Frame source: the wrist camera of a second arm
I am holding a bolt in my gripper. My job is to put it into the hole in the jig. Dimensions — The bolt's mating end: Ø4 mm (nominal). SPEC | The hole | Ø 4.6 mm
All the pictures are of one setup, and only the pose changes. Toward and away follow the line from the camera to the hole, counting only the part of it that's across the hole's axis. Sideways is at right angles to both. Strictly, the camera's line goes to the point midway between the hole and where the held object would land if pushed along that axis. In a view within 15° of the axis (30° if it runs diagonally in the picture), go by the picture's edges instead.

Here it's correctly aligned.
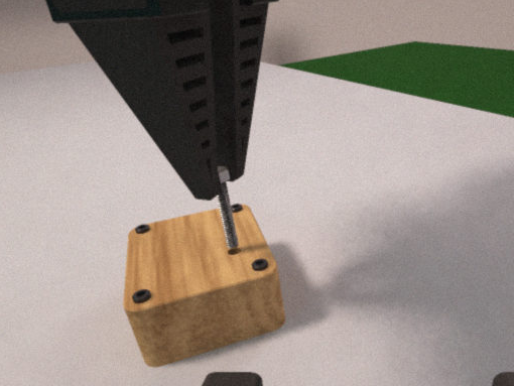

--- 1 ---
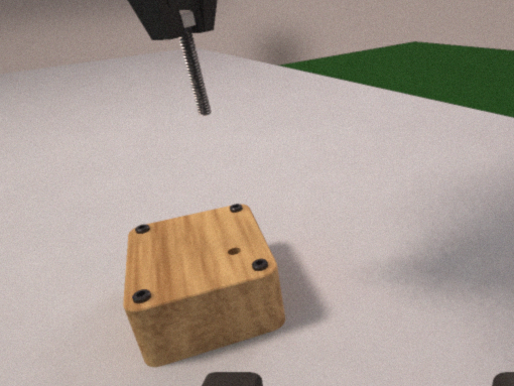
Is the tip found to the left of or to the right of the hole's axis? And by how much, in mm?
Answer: 0 mm

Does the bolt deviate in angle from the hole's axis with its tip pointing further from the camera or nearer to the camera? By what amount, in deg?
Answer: Further, 7°

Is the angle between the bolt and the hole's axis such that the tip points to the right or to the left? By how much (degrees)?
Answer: Right, 2°

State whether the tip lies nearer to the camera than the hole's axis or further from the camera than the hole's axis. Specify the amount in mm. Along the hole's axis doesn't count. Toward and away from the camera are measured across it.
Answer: Further, 3 mm
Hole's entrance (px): (234,251)
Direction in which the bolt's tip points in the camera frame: [0.06, 0.81, 0.58]
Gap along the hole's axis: 47 mm

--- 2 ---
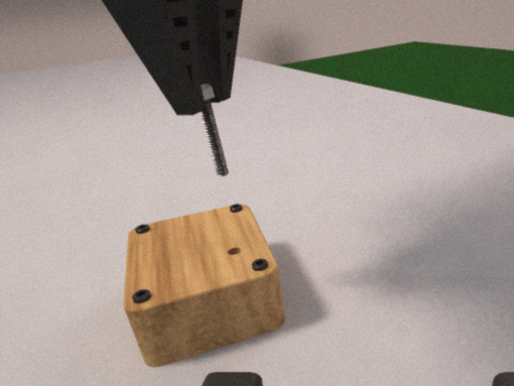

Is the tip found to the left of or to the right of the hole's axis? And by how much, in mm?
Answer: Right, 1 mm

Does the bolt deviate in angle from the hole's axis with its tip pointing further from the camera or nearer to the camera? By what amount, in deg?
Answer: Further, 1°

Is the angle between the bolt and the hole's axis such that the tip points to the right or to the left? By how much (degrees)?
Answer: Right, 3°

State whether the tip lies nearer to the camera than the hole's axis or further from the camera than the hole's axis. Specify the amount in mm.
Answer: Further, 3 mm
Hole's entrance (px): (234,251)
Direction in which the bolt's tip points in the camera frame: [0.10, 0.86, 0.51]
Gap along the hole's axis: 27 mm

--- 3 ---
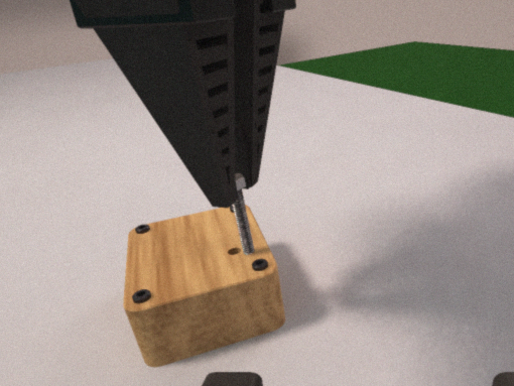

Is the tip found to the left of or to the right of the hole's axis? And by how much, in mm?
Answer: Right, 5 mm

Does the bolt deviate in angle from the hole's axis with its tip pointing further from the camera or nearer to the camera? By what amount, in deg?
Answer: Further, 1°

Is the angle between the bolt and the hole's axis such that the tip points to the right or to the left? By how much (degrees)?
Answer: Right, 1°

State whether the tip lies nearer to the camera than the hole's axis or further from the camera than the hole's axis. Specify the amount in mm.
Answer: Nearer, 3 mm
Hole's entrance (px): (234,251)
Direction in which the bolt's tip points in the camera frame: [0.08, 0.86, 0.50]
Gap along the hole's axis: 0 mm

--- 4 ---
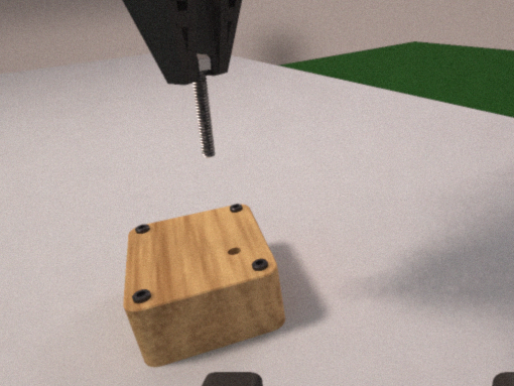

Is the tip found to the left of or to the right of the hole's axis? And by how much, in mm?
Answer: Left, 2 mm

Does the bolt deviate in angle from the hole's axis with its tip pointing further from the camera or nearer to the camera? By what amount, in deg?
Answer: Further, 3°

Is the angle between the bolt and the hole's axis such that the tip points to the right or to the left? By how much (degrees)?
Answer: Left, 5°

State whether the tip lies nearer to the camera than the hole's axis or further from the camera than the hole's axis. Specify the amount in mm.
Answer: Nearer, 4 mm
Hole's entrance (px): (234,251)
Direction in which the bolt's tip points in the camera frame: [-0.03, 0.87, 0.49]
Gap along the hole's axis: 37 mm

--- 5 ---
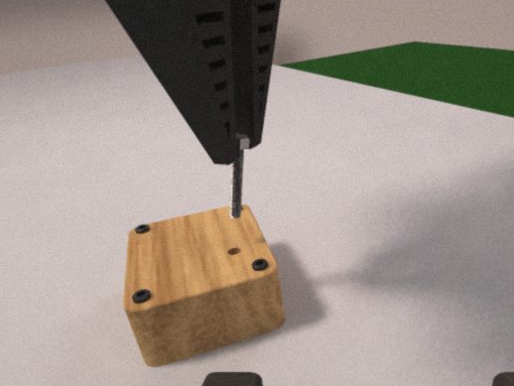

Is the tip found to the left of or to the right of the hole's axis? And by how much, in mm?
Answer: Right, 3 mm

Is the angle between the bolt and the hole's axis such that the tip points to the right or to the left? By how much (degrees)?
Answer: Left, 12°

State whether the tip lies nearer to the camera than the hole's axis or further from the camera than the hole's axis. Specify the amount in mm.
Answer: Further, 4 mm
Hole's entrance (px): (234,251)
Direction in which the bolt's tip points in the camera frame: [-0.14, 0.89, 0.43]
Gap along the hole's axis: 11 mm

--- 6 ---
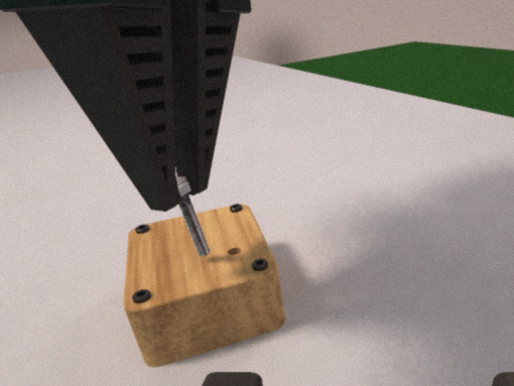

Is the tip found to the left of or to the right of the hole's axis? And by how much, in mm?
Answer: Left, 10 mm

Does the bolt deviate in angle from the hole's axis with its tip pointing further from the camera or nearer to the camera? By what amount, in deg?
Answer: Further, 7°

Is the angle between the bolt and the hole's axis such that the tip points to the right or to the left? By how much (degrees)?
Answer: Right, 5°

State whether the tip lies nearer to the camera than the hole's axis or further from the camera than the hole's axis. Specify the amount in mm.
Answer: Nearer, 1 mm
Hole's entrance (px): (234,251)
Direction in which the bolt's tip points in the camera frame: [0.11, 0.80, 0.59]
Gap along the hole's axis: 3 mm

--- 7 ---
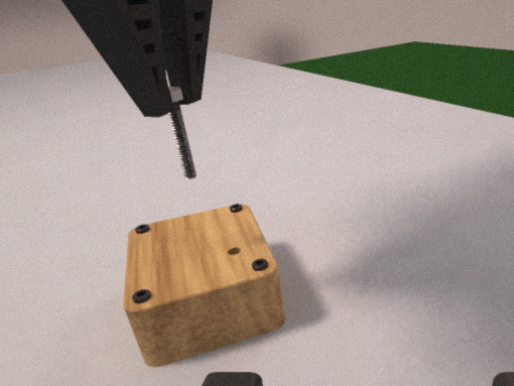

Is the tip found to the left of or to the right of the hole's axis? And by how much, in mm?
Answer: Left, 8 mm

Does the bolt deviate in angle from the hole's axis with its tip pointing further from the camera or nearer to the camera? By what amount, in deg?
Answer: 0°

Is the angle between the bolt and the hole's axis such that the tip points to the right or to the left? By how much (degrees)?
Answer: 0°

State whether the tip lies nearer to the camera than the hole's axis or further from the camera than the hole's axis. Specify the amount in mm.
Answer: Further, 6 mm
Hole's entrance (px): (234,251)
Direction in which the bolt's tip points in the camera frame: [0.06, 0.88, 0.47]
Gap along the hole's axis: 27 mm
